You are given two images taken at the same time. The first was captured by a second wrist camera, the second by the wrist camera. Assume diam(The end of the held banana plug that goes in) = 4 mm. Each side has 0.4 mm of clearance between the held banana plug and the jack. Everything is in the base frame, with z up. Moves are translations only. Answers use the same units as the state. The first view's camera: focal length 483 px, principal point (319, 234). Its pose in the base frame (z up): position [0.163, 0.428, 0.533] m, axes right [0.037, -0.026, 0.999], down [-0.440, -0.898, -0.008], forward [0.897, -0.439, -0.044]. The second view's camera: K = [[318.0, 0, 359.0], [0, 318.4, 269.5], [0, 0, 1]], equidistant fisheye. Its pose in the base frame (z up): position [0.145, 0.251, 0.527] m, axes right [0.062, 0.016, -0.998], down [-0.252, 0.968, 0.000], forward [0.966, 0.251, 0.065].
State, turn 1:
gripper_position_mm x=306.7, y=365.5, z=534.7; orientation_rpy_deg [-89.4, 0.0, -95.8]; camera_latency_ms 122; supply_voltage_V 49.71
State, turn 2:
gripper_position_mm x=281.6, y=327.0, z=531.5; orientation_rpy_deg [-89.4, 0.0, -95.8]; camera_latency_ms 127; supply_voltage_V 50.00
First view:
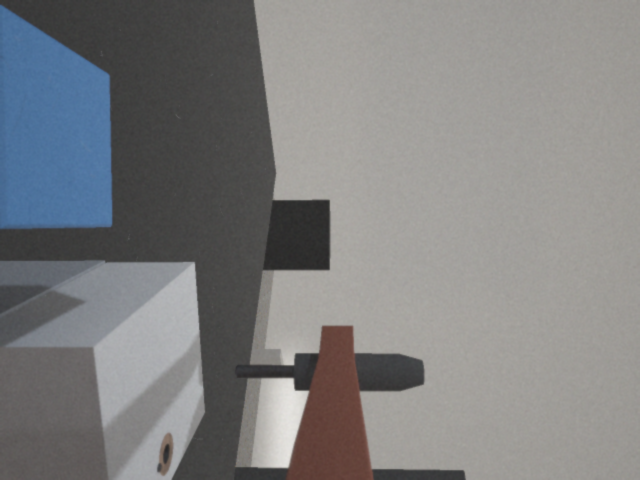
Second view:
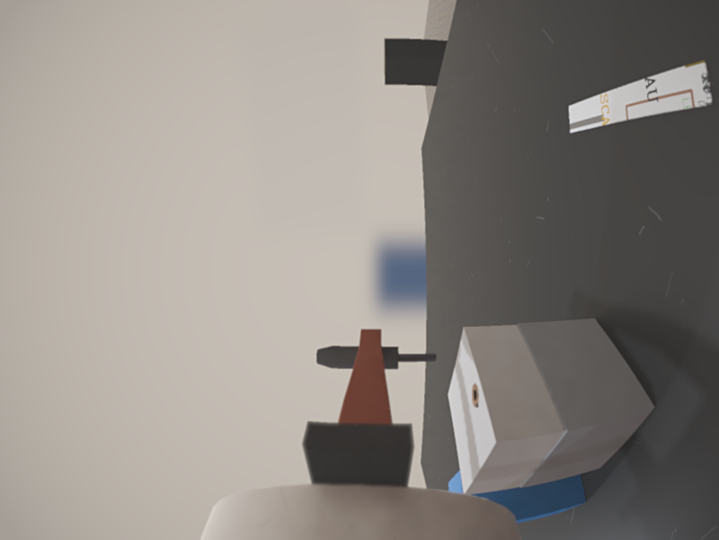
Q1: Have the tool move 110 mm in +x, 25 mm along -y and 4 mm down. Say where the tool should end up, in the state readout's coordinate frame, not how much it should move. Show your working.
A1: Now at x=281.6, y=327.0, z=531.5
Move by x=110.0, y=-25.0, z=-4.0
x: 281.6 + 110.0 = 391.6
y: 327.0 - 25.0 = 302.0
z: 531.5 - 4.0 = 527.5
Answer: x=391.6, y=302.0, z=527.5

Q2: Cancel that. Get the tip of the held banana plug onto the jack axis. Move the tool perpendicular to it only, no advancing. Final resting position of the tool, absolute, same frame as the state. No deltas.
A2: x=251.4, y=327.7, z=531.5
